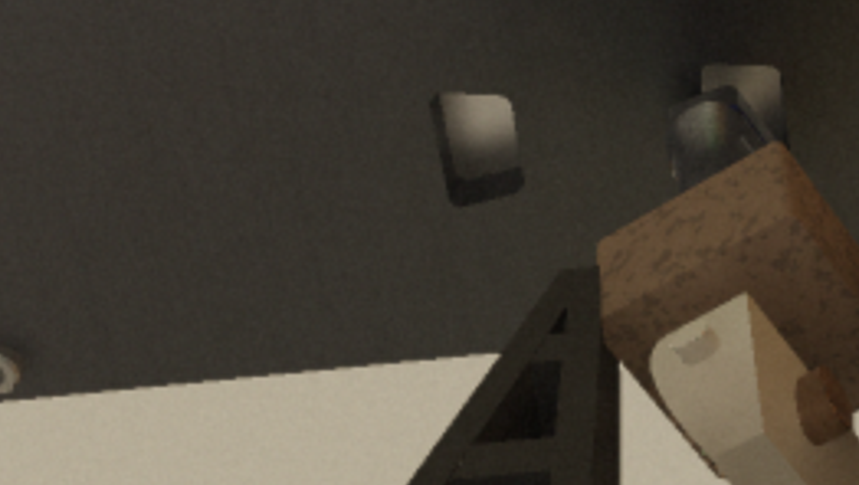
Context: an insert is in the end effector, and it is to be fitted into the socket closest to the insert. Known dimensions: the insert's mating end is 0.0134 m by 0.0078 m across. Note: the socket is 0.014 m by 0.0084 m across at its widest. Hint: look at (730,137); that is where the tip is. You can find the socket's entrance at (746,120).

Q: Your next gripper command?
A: Twist the insert 27° clockwise, as seen from its tail end. Move the insert 1.9 mm to the right. Then slide it straight in.

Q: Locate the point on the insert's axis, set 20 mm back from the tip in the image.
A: (745,269)

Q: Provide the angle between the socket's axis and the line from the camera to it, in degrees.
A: 33

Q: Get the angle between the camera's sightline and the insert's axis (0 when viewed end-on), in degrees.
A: 34

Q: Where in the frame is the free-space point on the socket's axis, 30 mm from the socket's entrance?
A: (775,328)

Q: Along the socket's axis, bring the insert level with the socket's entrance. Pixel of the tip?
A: (728,124)
